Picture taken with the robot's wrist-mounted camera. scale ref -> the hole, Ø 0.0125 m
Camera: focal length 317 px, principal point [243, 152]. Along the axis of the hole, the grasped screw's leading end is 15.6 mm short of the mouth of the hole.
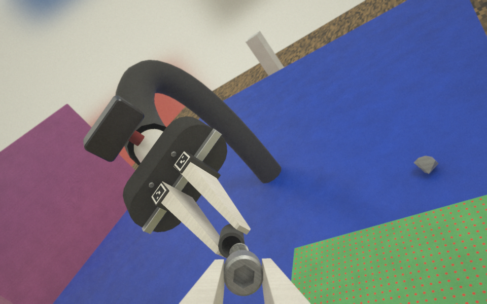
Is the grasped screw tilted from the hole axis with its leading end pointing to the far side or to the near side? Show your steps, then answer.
If it were straight, the grasped screw would be seen about 17° from end-on
It's seen about 16° from end-on
Its back end leans 17 - 16 = 1° to the near side, so its leading end points to the far side
So: far side
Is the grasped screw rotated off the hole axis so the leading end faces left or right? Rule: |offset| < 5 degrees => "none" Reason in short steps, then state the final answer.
Leading end at [239, 253]
30 mm back along its center line: [242, 270]
If it were straight, that would be at [240, 271]
The difference has a component of 2.1 px right
At about 2.05 px/mm, that's 2.1 / 2.05 = 1.0 mm
Its back end leans asin(1.0 / 30) = 2° that way, so its leading end points left
So: none
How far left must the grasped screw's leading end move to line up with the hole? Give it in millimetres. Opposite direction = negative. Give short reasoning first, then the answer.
Leading end at [239, 253], hole at [231, 245]
Gap along the axis ≈ 15.6 mm
Pushed straight in, it lands at [239, 245]
Its miss has a component of 7.5 px right
Scale that way ≈ 1.59 px/mm
Offset = 7.5 / 1.59 = 4.7 mm
So: 4.7
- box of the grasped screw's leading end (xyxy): [229, 243, 249, 262]
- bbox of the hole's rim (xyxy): [221, 235, 241, 255]
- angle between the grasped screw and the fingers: 4 degrees
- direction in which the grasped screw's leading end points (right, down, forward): [-0.06, 0.04, 1.00]
